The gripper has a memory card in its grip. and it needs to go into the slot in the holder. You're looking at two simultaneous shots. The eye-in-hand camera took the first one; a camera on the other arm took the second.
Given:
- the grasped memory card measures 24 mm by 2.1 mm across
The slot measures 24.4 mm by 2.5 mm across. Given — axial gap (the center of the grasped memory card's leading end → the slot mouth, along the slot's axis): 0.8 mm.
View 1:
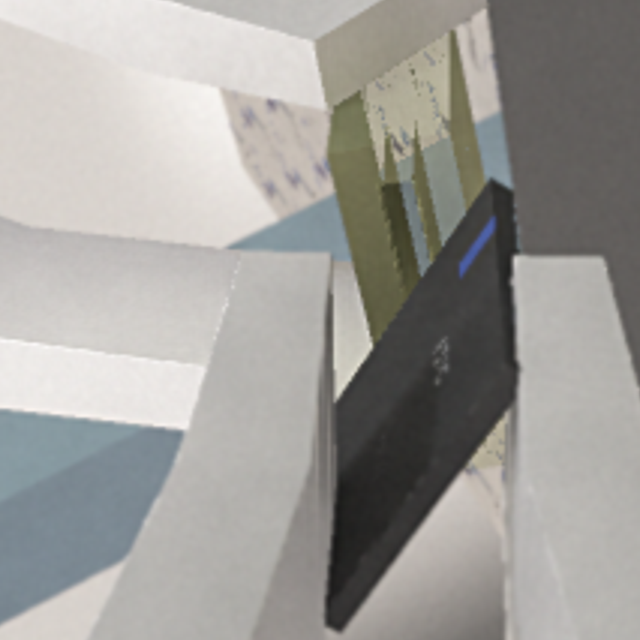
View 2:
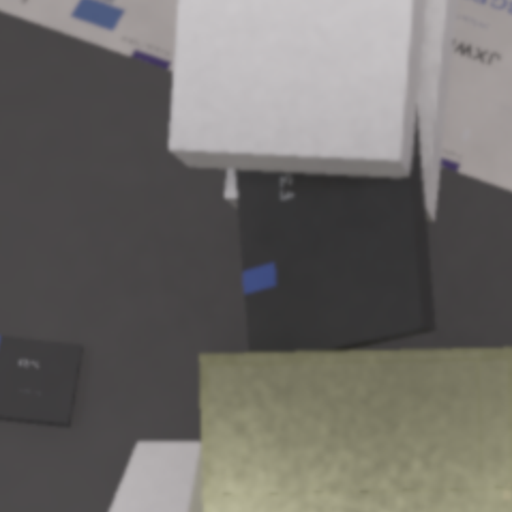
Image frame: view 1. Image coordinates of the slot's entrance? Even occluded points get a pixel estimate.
(426,315)
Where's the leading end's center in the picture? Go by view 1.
(421,297)
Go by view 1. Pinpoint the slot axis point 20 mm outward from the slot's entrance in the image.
(423,449)
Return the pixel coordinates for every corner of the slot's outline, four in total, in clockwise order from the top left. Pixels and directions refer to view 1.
(381,188), (412,182), (467,434), (439,438)
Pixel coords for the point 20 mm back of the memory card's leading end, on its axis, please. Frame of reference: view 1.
(420,416)
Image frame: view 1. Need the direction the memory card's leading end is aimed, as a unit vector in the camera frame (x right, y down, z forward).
[0.01, -0.45, 0.89]
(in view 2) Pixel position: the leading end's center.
(338,350)
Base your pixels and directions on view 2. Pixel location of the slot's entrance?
(359,357)
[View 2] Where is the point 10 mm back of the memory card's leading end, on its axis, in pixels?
(330,253)
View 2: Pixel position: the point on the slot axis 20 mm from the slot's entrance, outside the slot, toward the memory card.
(354,162)
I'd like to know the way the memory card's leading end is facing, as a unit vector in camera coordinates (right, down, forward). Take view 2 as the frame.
[0.08, 1.00, -0.03]
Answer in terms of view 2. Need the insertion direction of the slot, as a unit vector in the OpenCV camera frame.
[0.02, 1.00, -0.02]
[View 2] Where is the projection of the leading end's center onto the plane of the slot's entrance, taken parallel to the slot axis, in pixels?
(338,358)
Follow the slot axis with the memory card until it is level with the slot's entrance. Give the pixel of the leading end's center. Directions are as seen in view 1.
(421,293)
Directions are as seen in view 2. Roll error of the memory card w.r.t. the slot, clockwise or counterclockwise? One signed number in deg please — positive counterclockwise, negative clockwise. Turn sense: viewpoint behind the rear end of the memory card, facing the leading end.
-43.2
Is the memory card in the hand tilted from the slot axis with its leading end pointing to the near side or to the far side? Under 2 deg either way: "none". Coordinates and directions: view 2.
none
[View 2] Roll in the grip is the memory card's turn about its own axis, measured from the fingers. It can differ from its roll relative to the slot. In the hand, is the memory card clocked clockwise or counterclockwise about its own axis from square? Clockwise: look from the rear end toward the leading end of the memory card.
Clockwise
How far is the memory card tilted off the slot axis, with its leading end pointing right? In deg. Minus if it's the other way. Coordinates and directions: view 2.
3.2
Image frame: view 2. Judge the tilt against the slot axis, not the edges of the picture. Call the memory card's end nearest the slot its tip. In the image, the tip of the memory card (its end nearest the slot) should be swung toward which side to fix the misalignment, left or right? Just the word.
left
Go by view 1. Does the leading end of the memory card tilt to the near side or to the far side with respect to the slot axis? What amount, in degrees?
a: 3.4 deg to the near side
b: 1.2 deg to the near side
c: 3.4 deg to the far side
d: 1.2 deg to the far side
c
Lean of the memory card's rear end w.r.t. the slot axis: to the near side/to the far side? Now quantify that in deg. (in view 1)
3.4 deg to the near side
